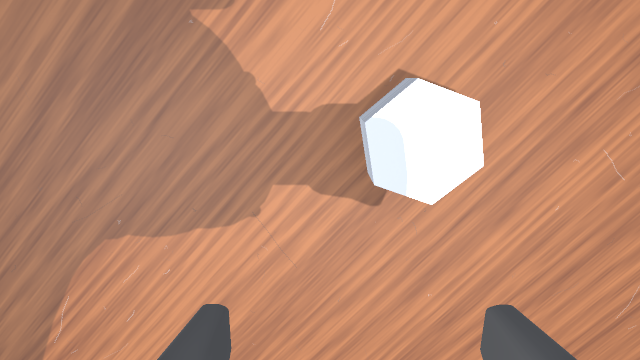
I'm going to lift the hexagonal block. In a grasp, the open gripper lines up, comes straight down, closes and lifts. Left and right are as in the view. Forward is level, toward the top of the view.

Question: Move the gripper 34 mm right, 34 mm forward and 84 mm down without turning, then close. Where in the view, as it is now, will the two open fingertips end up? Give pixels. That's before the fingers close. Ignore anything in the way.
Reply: (344, 139) and (486, 140)

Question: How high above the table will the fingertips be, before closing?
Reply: 11 mm

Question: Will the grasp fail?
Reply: No

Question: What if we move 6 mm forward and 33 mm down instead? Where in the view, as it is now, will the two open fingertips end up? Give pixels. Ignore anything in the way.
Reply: (251, 247) and (442, 248)

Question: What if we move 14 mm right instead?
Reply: (286, 329) and (539, 330)

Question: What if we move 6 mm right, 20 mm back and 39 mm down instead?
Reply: (275, 305) and (447, 306)

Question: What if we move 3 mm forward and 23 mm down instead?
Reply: (246, 271) and (451, 272)

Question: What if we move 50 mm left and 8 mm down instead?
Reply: (51, 310) and (286, 311)

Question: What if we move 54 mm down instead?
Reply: (262, 238) and (423, 238)

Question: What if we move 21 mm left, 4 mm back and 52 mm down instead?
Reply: (207, 250) and (370, 251)
